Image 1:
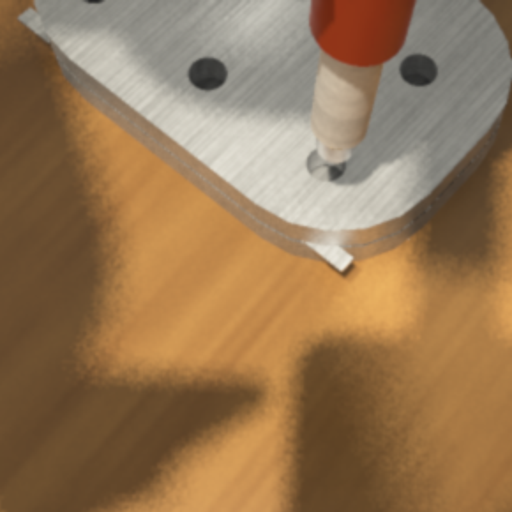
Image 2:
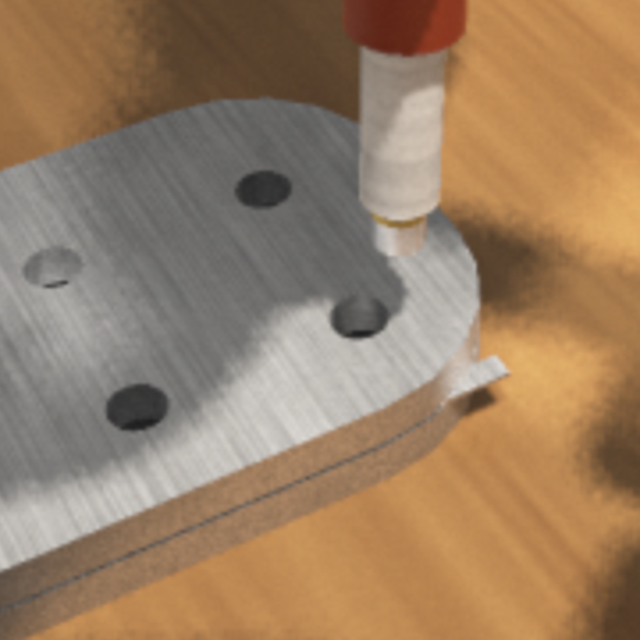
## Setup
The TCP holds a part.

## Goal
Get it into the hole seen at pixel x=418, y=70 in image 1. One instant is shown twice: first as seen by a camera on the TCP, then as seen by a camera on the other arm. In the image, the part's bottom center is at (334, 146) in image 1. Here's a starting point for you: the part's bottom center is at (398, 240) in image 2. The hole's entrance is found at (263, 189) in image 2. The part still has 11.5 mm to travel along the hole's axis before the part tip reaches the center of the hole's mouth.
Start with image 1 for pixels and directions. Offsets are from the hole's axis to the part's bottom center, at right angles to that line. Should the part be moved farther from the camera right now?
Yes
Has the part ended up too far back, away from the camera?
No
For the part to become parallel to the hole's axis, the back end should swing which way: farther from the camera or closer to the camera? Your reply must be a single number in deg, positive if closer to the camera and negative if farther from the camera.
-1
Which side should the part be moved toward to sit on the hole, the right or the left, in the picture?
right
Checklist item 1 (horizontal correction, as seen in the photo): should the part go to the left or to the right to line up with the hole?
Right
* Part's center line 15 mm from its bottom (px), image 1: (346, 83)
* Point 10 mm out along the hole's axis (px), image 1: (424, 28)
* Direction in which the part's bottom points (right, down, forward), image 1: [-0.15, 0.26, 0.95]
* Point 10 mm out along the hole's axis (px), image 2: (256, 122)
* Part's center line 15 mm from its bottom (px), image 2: (401, 120)
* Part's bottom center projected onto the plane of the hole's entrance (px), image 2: (401, 319)
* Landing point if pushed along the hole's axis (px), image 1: (333, 188)
